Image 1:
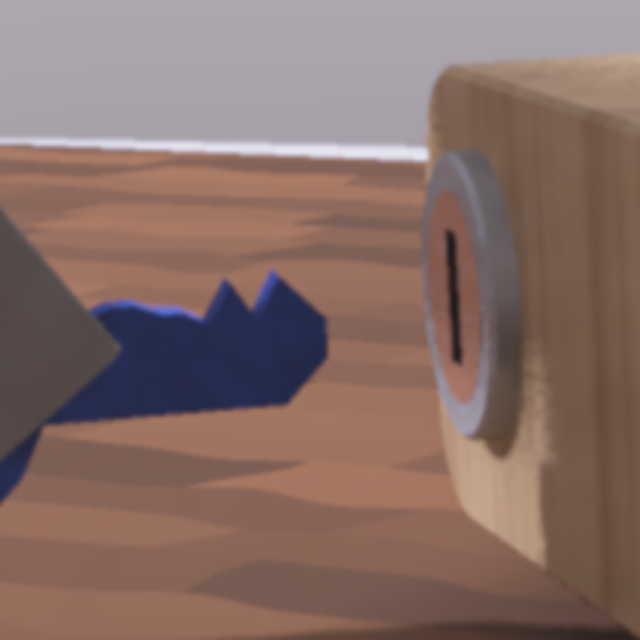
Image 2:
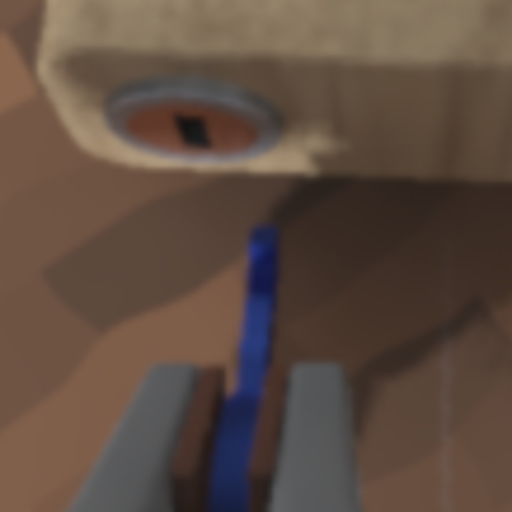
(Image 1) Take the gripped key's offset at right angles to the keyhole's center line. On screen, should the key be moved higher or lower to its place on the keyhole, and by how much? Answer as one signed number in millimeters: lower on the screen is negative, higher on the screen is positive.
+2 mm
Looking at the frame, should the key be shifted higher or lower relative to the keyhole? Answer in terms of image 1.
Higher
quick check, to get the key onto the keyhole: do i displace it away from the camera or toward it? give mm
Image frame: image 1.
away from the camera, 9 mm
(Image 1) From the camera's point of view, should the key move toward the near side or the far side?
Toward the far side.
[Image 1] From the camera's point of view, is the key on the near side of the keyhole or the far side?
The near side.
